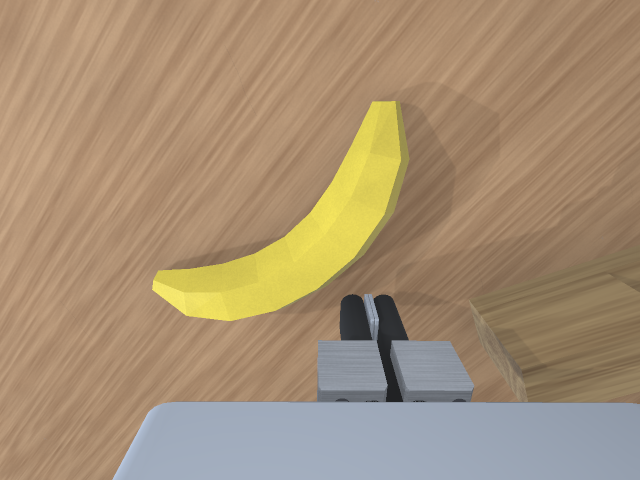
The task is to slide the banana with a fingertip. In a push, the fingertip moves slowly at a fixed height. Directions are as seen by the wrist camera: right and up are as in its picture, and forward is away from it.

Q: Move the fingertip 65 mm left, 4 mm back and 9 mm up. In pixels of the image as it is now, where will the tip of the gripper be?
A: (229, 297)

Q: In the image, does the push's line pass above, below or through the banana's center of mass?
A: Below it

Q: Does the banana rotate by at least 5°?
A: Yes
